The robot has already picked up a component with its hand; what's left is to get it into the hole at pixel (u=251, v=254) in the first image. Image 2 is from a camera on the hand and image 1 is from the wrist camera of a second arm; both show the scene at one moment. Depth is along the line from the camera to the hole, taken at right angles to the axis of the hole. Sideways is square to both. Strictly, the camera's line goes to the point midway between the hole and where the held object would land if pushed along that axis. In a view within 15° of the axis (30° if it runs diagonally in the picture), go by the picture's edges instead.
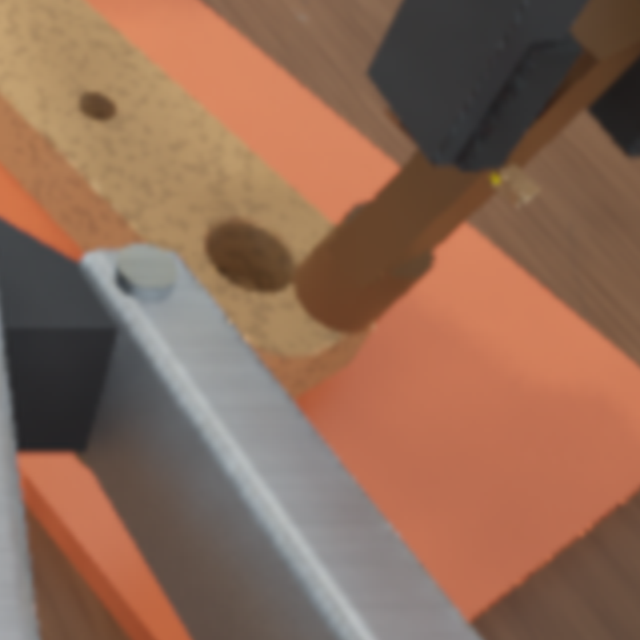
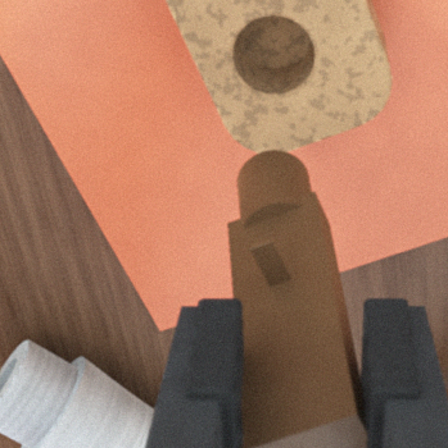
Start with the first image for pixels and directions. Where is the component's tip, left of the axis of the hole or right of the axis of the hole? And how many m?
Right, 0.0126 m

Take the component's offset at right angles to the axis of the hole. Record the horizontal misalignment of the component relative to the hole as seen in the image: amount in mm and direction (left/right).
12.6 mm right

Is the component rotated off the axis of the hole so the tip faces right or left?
Left

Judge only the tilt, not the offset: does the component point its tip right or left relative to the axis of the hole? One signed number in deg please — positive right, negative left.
-8

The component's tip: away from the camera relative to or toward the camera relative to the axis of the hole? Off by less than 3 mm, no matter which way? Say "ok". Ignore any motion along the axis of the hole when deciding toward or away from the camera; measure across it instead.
Toward

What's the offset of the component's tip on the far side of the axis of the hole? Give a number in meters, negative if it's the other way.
-0.0116

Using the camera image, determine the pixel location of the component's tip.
(332, 297)

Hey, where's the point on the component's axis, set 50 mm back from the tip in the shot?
(542, 88)

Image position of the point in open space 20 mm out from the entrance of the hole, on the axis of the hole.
(295, 174)

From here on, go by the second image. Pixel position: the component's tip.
(272, 179)

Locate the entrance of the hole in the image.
(273, 57)

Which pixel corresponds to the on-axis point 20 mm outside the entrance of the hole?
(270, 104)

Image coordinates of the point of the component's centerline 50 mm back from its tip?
(300, 380)

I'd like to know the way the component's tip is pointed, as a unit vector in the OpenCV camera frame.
[-0.10, -0.66, 0.75]

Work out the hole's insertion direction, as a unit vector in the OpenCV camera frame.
[0.00, -0.58, 0.82]

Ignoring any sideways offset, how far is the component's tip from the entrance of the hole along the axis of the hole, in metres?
0.0127 m

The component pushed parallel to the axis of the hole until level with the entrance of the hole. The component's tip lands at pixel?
(274, 147)

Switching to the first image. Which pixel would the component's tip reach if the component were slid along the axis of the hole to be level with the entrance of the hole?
(301, 346)
